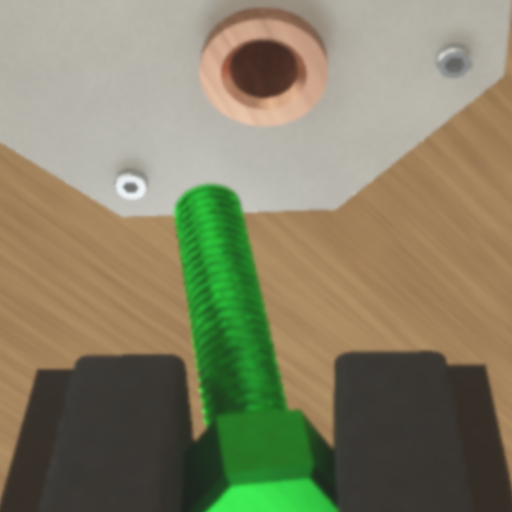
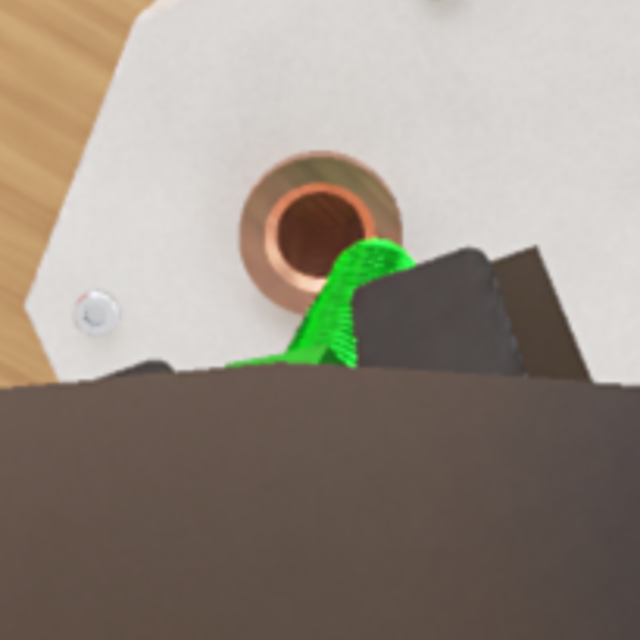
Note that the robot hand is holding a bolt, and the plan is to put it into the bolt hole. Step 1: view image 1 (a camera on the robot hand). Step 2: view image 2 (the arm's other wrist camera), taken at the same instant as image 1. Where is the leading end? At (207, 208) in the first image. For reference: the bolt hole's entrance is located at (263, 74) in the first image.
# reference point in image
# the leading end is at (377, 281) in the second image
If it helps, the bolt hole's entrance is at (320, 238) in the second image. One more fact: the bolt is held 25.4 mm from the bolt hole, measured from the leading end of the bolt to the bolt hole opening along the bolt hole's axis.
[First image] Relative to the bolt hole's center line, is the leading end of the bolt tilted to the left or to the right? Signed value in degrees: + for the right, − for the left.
-10

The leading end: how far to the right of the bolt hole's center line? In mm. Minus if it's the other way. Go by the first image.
-5.9

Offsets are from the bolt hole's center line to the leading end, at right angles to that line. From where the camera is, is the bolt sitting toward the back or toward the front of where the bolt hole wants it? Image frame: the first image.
back

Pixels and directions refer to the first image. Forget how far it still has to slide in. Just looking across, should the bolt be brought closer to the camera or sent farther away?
closer

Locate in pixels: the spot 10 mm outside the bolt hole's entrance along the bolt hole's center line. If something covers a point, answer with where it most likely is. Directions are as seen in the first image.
(262, 121)

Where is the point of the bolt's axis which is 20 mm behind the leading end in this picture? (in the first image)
(232, 342)

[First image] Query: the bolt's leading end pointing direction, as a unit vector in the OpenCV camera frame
[-0.17, -0.65, 0.74]

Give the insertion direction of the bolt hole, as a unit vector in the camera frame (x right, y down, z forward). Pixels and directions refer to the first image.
[0.01, -0.66, 0.75]

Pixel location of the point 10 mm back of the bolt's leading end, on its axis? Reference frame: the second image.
(358, 321)

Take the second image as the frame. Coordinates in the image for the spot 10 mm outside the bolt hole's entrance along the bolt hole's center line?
(318, 263)

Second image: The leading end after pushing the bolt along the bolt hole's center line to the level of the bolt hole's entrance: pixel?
(374, 215)

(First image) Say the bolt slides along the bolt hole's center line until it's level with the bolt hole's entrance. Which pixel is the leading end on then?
(218, 78)

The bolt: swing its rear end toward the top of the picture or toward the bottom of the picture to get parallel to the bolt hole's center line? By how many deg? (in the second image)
4° up

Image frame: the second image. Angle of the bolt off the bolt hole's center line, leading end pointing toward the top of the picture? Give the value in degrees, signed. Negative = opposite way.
4
